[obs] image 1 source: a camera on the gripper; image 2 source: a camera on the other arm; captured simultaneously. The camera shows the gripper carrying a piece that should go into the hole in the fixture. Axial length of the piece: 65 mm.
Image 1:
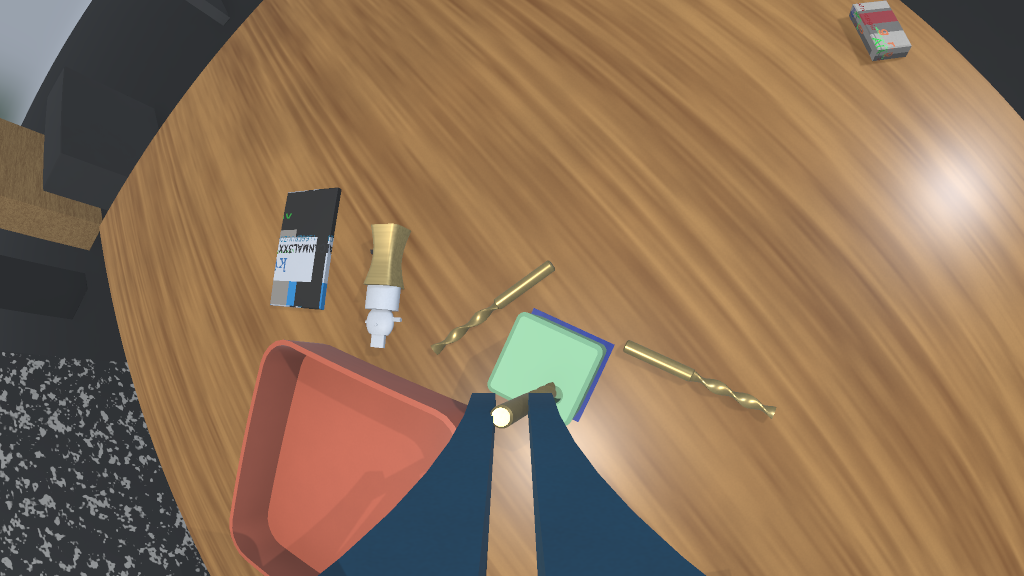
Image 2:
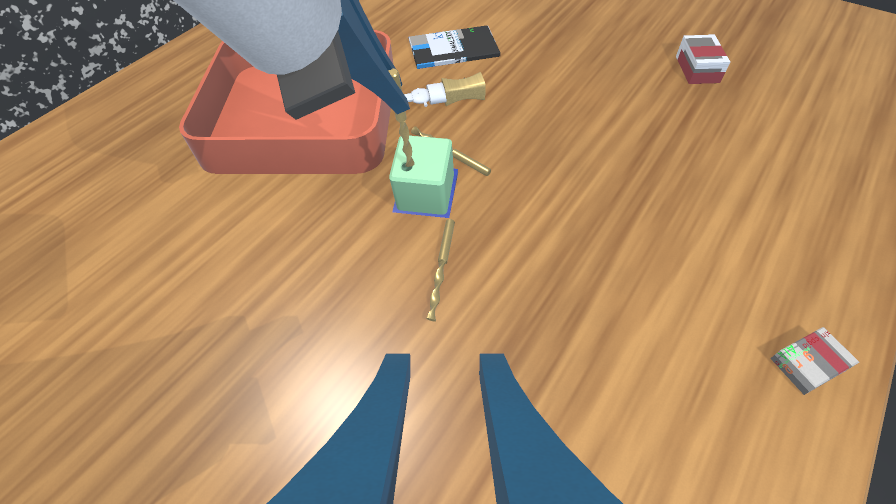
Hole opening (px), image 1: (552, 395)
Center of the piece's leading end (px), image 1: (552, 389)
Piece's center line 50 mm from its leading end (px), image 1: (517, 408)
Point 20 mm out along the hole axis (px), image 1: (543, 402)
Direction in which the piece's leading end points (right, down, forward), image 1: [0.25, 0.10, 0.96]
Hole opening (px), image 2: (406, 166)
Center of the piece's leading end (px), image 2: (410, 164)
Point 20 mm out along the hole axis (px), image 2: (402, 142)
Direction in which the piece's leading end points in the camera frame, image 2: [0.06, 0.50, 0.87]
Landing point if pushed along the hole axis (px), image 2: (410, 165)
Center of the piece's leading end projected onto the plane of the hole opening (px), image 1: (552, 389)
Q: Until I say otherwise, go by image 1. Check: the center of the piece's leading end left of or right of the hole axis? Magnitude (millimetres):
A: Left, 0.2 mm
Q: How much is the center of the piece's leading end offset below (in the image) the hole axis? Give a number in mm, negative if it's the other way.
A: -2.0
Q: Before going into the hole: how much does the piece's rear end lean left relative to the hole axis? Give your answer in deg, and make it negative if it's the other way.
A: 1
